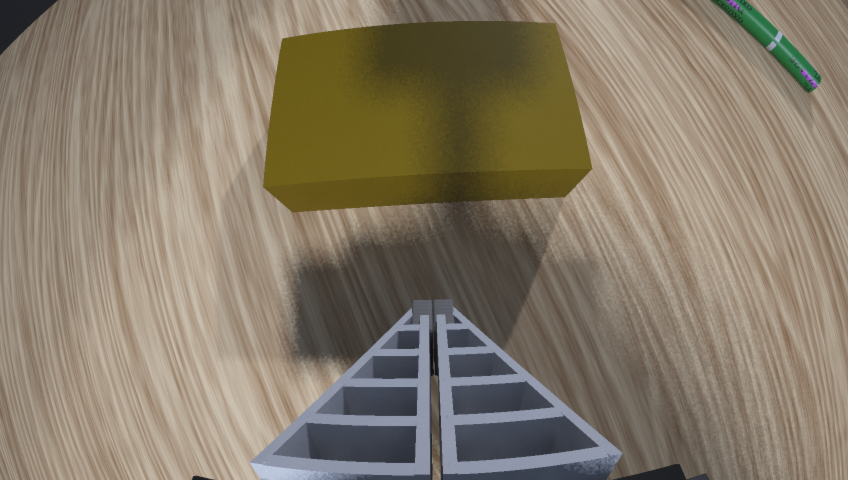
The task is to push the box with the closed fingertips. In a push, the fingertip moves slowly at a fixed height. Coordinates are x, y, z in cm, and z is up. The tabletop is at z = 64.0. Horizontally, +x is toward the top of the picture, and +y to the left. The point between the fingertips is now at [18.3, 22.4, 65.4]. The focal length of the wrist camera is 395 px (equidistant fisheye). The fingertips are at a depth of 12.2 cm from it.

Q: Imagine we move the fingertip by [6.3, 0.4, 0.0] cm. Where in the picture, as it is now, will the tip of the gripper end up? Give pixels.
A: [421, 137]

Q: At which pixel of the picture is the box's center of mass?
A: [423, 110]

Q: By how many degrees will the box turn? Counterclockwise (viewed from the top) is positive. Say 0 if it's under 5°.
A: 0
